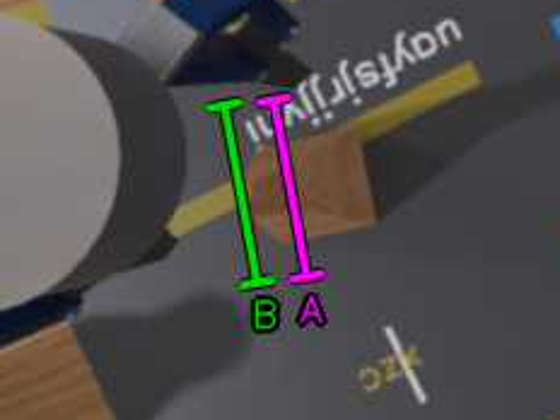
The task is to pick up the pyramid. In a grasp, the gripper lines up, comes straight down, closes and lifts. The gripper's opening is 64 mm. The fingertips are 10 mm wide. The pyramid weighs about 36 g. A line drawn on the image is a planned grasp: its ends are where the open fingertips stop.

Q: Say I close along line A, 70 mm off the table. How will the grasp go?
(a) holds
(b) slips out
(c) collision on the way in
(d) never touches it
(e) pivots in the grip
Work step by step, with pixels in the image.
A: Open fingertips: (273, 99) and (306, 276)
Way in: clear.
The fingers overlap it by 18 mm from their tips.
Width at the pads: 13 mm
Once gripped, the pads press on it about 10° from head-on.
Weight: about 36 g
Center of mass: (300, 187), 5 mm horizontally from the middle of where it's gripped
The pads can hold that.
Answer: a
